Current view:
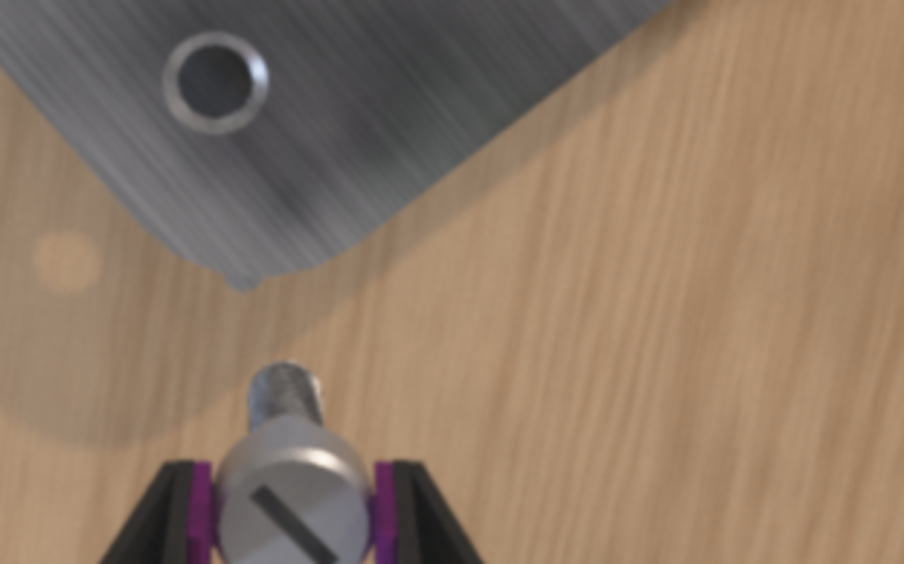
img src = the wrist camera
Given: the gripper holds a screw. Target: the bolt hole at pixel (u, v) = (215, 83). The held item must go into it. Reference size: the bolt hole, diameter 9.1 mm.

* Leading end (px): [284, 393]
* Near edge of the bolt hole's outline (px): [218, 45]
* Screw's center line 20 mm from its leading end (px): [290, 473]
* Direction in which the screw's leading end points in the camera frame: [-0.04, -0.26, 0.96]
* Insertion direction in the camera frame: [0.00, -0.26, 0.96]

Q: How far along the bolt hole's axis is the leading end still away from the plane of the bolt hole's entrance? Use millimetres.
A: Can't tell exactly from nearly end-on: roughly 29 to 54 mm. A side view would settle it.
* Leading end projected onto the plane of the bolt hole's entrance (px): [286, 291]
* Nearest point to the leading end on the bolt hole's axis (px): [202, 158]

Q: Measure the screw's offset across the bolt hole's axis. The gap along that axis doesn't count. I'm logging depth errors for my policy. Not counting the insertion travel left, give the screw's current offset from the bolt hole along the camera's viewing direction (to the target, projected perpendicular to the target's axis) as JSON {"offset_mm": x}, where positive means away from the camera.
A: {"offset_mm": 25.2}

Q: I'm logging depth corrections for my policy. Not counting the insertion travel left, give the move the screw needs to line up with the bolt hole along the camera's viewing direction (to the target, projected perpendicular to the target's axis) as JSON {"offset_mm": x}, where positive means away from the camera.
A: {"offset_mm": -25.2}

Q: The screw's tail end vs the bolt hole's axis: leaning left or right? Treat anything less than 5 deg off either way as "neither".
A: neither

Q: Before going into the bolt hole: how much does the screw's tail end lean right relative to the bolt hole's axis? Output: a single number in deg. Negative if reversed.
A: 2
